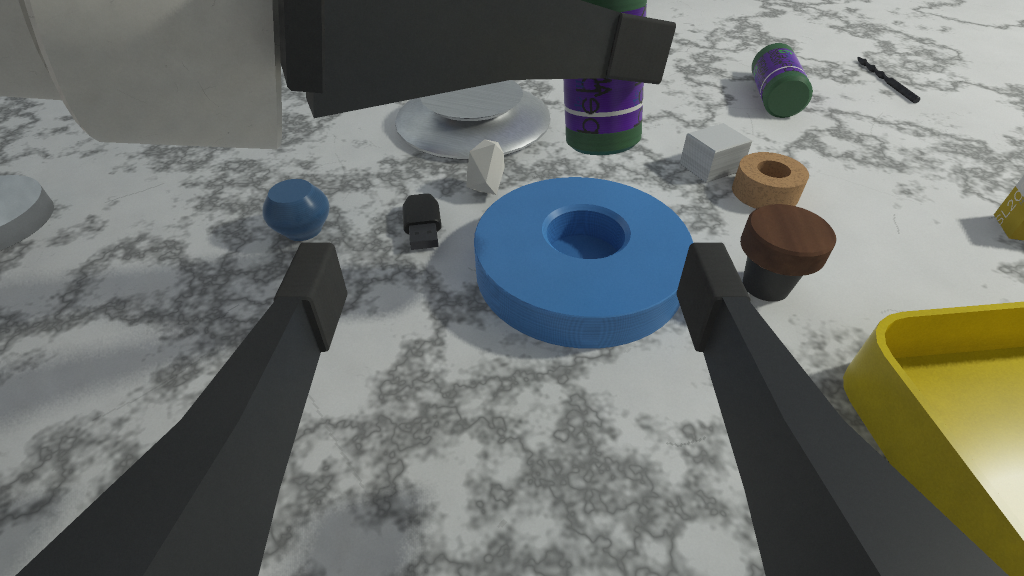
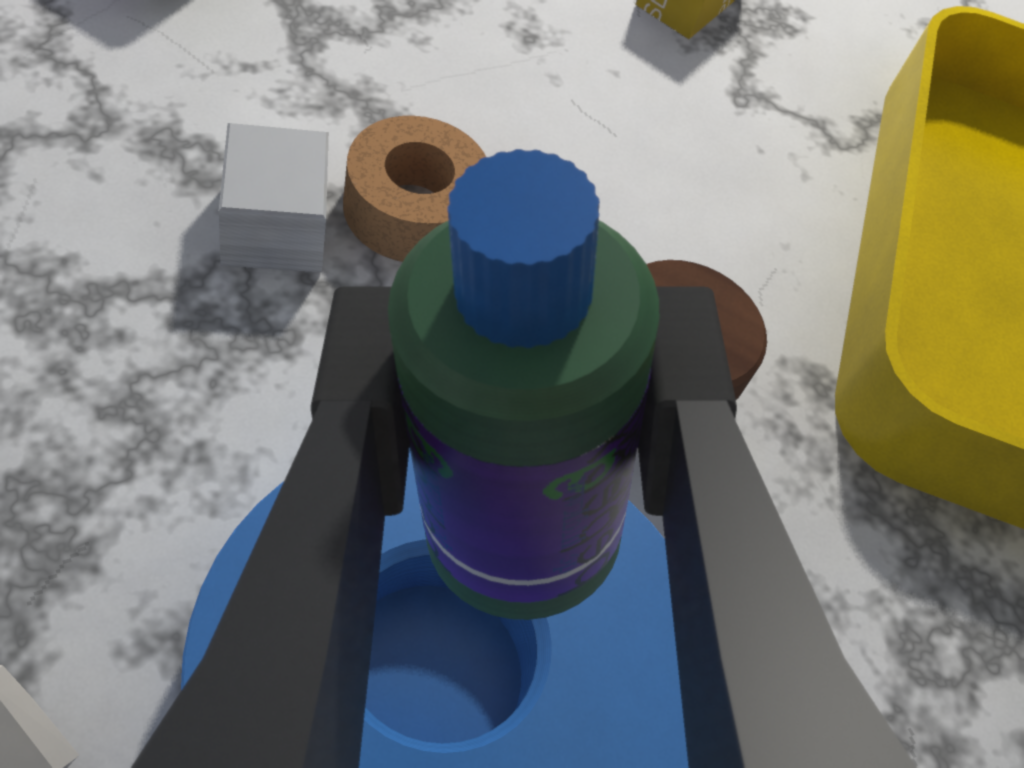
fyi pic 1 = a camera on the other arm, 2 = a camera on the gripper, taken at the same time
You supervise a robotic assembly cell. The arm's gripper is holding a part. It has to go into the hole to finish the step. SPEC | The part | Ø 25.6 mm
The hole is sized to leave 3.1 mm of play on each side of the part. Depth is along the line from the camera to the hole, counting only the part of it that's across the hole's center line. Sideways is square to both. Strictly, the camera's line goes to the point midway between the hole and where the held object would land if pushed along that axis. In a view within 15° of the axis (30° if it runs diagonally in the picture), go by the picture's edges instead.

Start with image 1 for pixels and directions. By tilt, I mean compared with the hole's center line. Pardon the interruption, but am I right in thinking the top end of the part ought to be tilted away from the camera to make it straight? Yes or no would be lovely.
No
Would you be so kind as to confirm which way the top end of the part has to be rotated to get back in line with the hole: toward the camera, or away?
Toward
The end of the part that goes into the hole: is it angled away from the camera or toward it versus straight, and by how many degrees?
Toward the camera, 9°
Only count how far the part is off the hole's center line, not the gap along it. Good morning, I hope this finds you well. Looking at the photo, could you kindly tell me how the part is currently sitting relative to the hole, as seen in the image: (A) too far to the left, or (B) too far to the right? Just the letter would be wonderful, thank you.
B
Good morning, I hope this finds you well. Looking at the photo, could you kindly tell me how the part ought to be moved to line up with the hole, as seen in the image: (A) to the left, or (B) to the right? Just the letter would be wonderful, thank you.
A
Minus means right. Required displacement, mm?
2.6 mm
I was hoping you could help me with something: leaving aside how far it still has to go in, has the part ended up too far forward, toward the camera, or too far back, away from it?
forward
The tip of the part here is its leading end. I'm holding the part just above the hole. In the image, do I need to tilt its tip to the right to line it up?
No
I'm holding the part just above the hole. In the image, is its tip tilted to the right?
Yes
